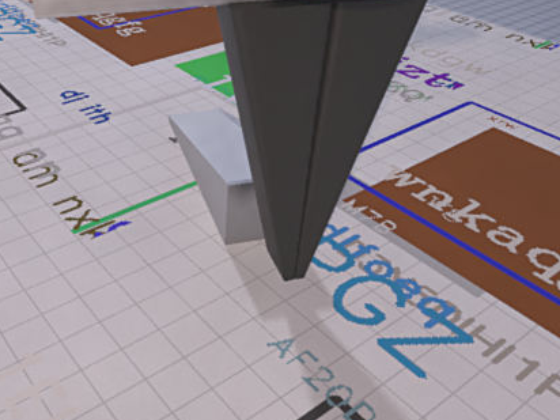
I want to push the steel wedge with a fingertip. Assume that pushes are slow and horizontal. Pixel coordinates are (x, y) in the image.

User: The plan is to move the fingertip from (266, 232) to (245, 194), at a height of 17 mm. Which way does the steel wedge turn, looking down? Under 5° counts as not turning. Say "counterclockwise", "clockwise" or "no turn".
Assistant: no turn
